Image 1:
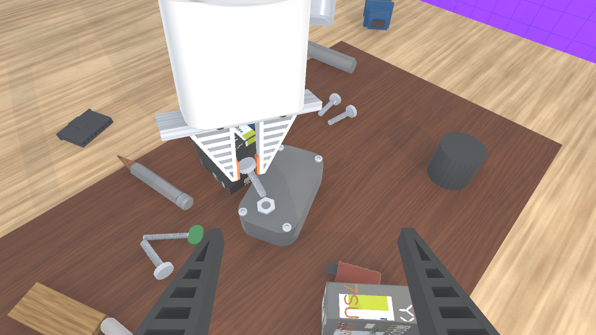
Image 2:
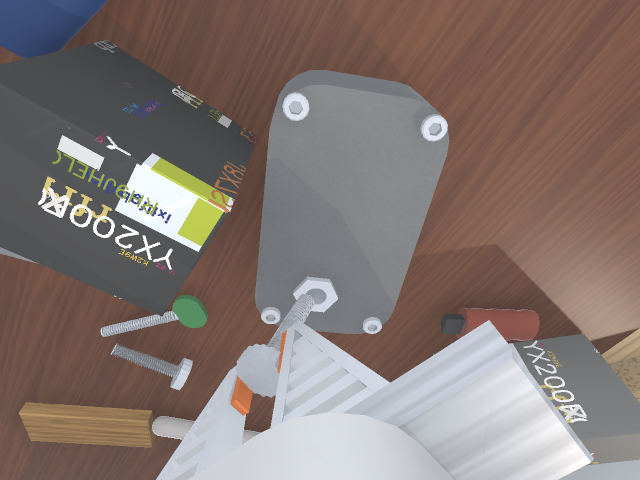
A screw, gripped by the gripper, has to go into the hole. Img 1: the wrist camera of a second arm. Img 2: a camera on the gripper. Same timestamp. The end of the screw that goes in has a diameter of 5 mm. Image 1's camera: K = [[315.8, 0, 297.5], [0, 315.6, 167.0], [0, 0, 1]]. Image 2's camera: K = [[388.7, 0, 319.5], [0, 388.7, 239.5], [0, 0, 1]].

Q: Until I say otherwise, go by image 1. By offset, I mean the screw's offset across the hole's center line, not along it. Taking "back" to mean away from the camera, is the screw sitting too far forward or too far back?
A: too far back

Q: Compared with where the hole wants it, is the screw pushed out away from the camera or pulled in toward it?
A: Pushed out

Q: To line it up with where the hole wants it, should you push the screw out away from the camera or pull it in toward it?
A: Pull in

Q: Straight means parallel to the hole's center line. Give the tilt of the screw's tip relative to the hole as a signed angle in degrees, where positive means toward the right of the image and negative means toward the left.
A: +16°

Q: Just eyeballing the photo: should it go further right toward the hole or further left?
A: It should go further right.

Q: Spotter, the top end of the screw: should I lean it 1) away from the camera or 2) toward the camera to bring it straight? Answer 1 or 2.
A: 2
